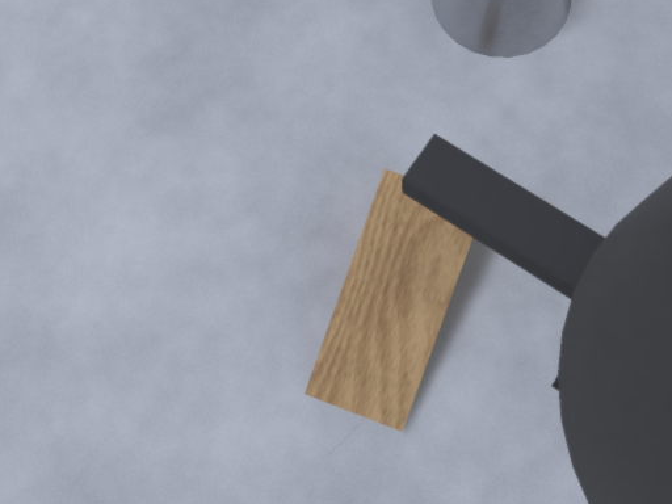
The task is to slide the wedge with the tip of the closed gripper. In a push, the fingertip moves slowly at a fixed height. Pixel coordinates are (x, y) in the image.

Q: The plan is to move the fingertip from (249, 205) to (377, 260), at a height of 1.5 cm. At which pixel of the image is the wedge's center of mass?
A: (404, 275)

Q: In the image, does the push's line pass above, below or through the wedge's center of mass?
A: Through it

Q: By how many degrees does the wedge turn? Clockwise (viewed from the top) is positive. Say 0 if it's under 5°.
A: 0
